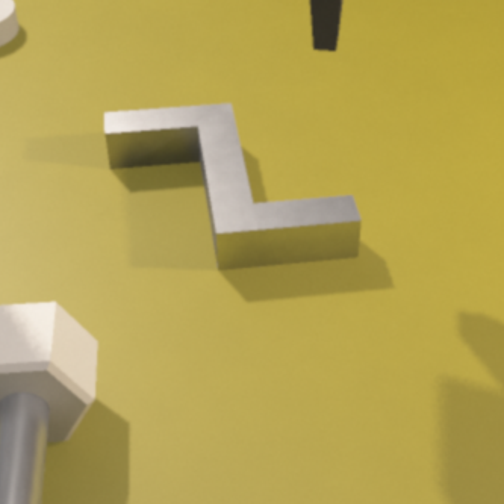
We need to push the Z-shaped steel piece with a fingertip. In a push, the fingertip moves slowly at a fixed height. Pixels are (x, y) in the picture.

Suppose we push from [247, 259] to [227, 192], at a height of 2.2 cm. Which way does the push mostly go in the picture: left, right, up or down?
up

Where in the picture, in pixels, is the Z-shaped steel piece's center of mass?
[225, 181]

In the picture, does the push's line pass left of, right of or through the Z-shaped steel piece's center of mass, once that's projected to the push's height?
Through it

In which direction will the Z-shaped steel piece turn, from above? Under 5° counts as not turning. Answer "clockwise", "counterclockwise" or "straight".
straight
